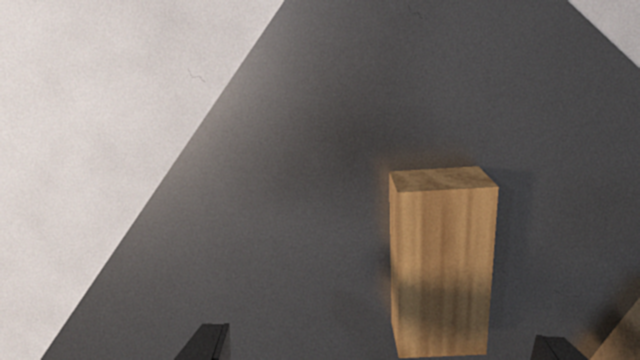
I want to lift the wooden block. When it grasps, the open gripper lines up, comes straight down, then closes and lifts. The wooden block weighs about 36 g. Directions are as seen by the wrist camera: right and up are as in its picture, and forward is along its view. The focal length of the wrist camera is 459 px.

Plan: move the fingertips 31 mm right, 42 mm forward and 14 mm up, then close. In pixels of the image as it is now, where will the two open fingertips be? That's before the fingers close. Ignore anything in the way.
(330, 267) and (561, 276)

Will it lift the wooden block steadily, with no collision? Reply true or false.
true
